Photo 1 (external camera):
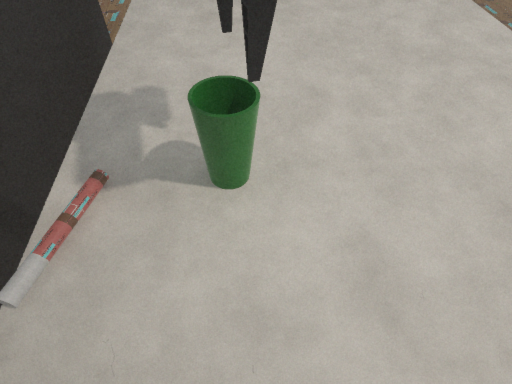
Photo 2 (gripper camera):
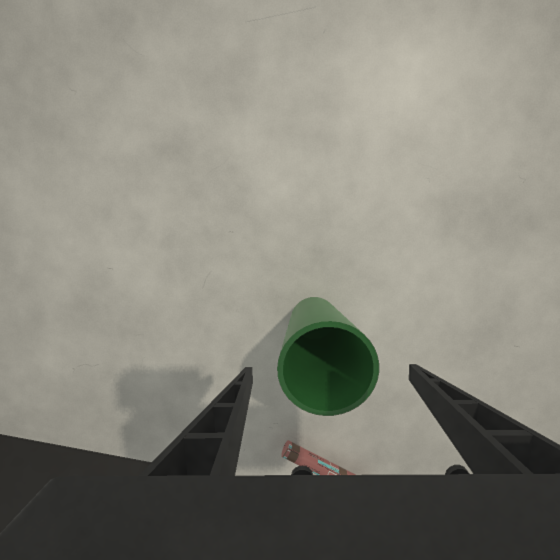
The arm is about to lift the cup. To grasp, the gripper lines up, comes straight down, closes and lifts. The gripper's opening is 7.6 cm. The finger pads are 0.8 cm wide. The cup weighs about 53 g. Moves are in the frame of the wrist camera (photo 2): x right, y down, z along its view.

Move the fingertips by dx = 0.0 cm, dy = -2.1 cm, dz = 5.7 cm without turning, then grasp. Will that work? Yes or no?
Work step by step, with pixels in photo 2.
Open fingertips: [259, 317] and [371, 315]
Their height above the table: 7.1 cm
Way in: clear.
The fingers overlap it by 2.8 cm from their tips.
They meet a corner or a slope.
That's too steep for friction to hold.
Answer: No

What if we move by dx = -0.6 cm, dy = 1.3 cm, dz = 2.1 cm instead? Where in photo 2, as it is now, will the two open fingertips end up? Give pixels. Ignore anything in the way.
[245, 385] and [381, 383]

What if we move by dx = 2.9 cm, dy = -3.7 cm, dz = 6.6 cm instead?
[302, 293] and [409, 291]
